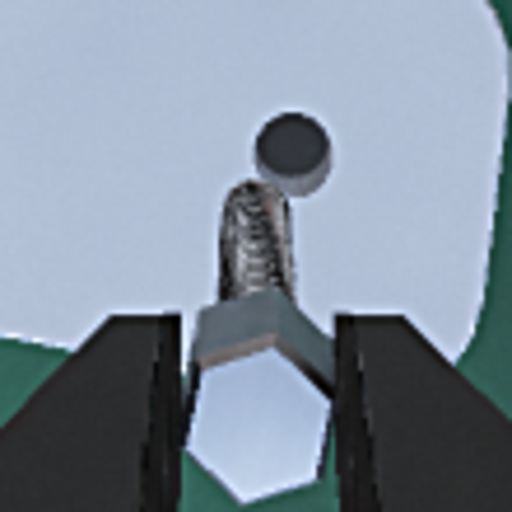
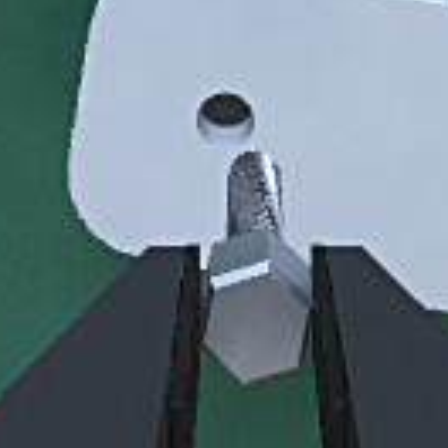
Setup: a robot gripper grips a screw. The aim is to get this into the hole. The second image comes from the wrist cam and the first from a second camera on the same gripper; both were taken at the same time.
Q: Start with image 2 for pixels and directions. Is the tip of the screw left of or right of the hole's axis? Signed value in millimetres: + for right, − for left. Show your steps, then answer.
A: Tip at [254, 174], hole at [225, 120]
Gap along the axis ≈ 12.6 mm
Pushed straight in, it lands at [253, 117]
Its miss has a component of 27.8 px right
Scale that way ≈ 7.84 px/mm
Offset = 27.8 / 7.84 = 3.5 mm
Final answer: 3.5

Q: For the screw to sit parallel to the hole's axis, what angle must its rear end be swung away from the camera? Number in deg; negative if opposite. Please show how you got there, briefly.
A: If it were straight, the screw would be seen about 31° from end-on
It's seen about 25° from end-on
Its rear end leans 31 - 25 = 6° closer to the camera, so its tip points farther from the camera
Final answer: 6
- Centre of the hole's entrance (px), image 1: [293, 155]
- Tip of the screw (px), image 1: [255, 213]
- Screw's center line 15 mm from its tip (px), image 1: [257, 316]
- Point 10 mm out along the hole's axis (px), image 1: [297, 195]
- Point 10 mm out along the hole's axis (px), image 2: [223, 165]
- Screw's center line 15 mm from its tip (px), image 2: [255, 249]
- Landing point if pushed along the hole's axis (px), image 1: [255, 160]

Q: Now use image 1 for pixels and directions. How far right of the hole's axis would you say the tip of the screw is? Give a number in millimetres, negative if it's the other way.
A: -3.6
